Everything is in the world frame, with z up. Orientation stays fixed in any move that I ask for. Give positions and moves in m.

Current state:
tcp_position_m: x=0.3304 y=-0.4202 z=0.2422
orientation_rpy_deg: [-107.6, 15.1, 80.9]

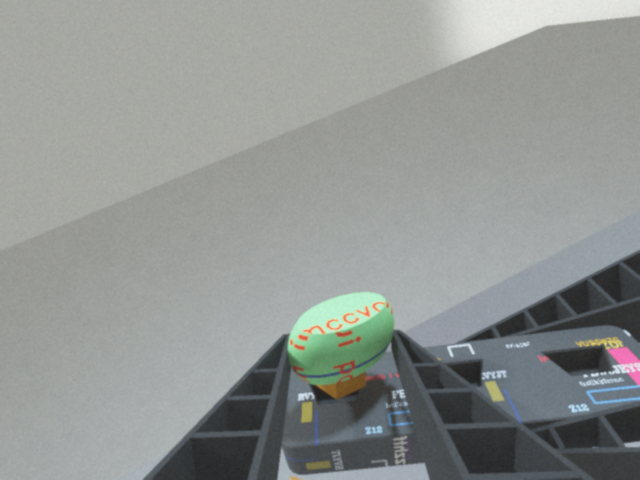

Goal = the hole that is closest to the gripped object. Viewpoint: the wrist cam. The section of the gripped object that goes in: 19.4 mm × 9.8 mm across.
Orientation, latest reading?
[-107.6, 15.1, 80.9]
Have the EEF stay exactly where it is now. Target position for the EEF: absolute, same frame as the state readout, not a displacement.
x=0.3304 y=-0.4202 z=0.2422
